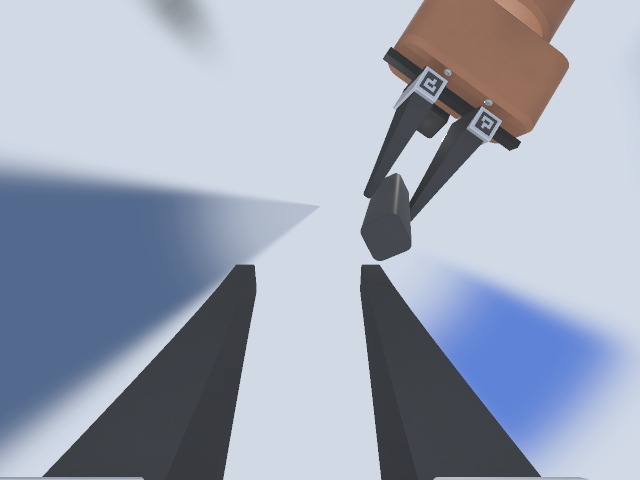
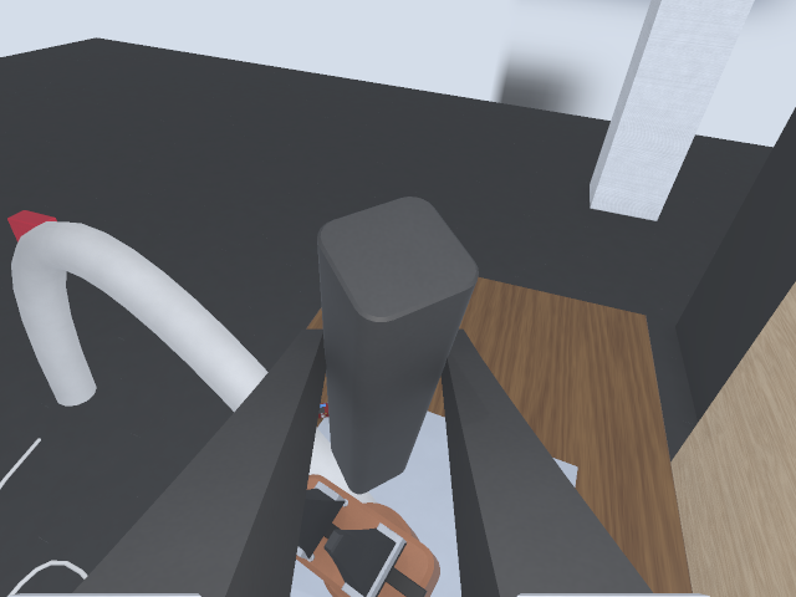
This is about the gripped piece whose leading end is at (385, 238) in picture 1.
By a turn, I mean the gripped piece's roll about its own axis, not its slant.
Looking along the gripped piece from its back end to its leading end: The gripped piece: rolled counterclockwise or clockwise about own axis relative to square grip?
Counterclockwise
